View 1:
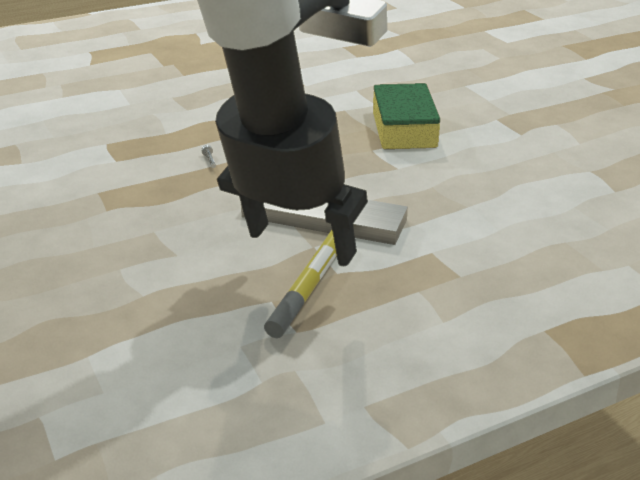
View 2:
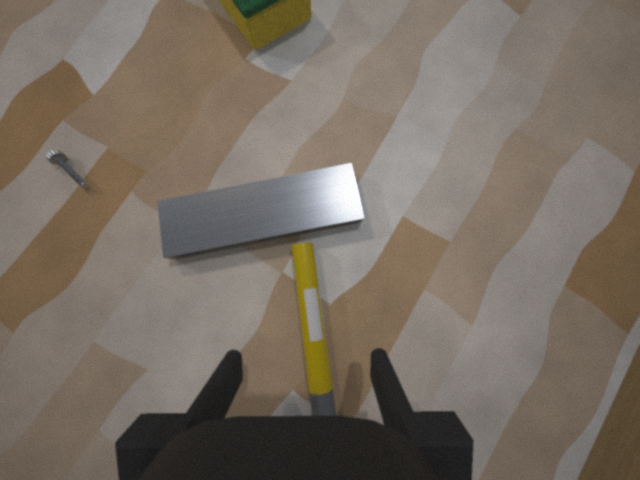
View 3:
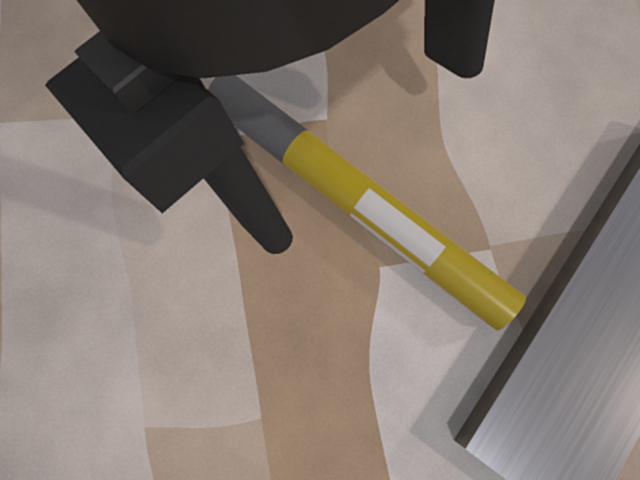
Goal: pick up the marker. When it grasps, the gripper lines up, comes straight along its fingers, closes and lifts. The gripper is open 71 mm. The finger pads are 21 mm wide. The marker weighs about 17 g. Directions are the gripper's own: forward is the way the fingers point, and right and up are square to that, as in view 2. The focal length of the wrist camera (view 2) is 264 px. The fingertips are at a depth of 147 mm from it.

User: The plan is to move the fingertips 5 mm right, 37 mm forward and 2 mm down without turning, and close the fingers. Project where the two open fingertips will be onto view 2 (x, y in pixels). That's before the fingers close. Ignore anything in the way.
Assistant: (265, 339) and (367, 338)

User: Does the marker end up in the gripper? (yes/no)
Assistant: yes
